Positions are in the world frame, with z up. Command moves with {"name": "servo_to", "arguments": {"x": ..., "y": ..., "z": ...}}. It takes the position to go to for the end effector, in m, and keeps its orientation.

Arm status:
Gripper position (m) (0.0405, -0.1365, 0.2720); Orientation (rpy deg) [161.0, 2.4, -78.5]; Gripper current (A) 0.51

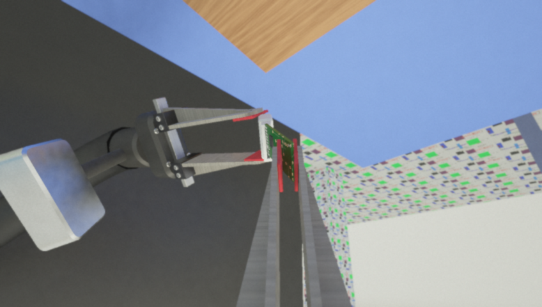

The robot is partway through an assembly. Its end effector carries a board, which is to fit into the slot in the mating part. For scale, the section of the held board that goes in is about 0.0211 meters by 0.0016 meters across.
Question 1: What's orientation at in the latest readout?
[161.0, 2.4, -78.5]
